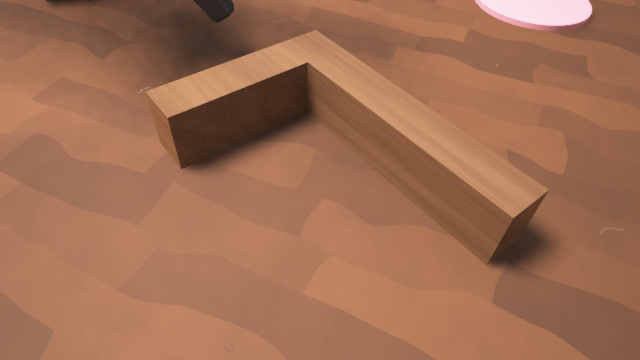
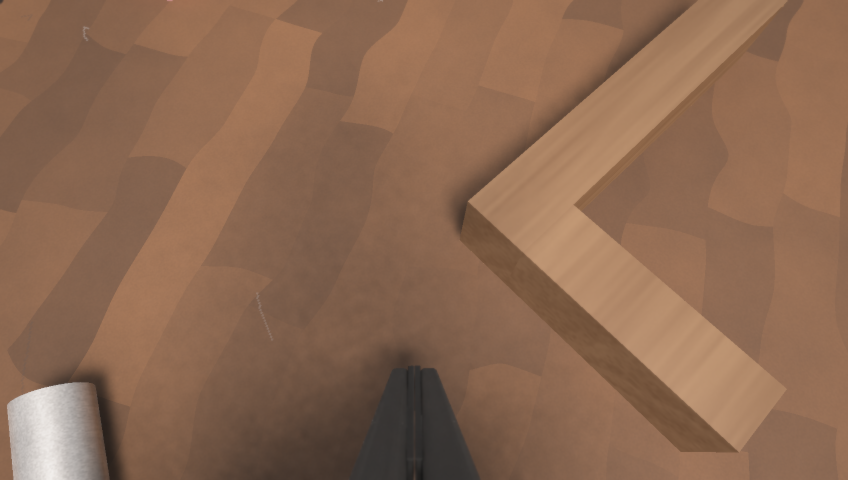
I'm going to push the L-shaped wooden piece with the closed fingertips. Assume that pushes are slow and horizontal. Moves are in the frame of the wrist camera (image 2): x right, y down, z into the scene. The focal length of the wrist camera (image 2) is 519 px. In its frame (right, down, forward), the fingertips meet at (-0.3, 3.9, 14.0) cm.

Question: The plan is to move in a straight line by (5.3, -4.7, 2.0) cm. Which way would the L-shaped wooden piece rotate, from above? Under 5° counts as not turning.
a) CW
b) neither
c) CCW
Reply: b

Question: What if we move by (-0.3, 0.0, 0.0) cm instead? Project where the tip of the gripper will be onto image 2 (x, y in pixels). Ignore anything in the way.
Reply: (401, 386)

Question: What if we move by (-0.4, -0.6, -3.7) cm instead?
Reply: (390, 407)

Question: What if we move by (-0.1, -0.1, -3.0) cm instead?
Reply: (407, 423)
